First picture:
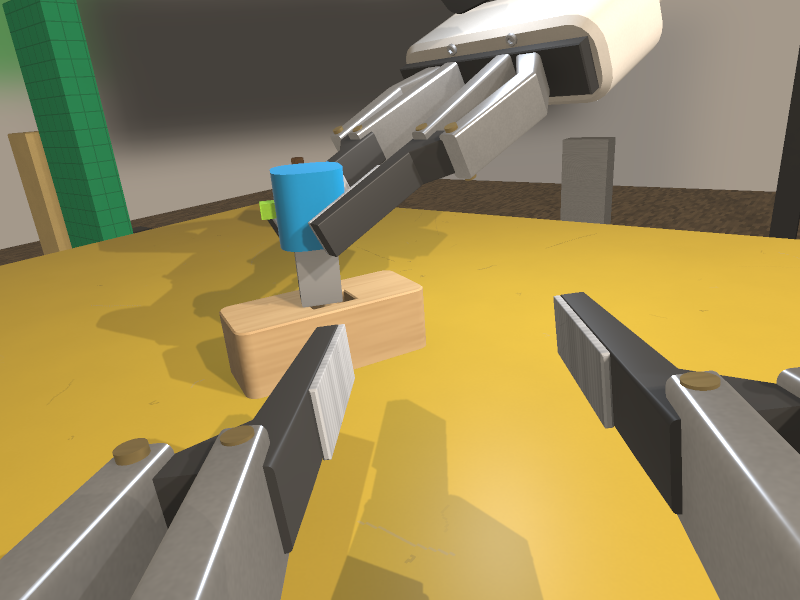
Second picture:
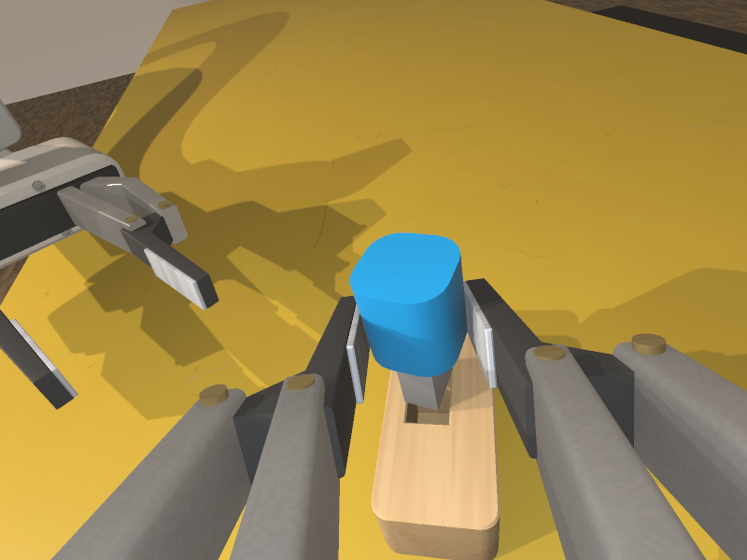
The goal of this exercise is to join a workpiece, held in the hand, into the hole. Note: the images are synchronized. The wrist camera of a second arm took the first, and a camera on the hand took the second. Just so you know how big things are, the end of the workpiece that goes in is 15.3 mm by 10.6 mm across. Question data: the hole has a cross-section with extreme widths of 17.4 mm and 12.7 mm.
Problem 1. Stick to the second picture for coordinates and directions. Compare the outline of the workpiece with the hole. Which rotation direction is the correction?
Counterclockwise
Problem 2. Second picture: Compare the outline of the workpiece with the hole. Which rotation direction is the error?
Clockwise
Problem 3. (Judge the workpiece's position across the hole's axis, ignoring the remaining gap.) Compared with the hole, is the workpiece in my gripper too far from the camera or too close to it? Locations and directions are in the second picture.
It's too far from the camera.
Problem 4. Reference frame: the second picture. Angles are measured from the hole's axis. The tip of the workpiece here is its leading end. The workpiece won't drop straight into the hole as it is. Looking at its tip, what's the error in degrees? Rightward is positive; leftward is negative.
+2°
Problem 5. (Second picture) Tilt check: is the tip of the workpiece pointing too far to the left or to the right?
right
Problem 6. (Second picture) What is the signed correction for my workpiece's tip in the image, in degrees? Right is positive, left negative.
-2°
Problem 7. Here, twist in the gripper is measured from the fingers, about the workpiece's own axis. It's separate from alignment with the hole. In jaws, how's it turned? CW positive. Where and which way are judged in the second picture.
+25°
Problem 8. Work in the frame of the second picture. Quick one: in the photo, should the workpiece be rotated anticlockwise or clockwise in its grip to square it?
It should be rotated anticlockwise in its grip.
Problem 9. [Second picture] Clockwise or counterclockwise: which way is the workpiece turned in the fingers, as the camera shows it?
clockwise
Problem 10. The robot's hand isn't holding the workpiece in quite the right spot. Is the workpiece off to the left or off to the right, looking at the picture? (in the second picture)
It's off to the right.
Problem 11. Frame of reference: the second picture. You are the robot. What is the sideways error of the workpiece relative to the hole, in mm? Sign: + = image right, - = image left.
+1 mm
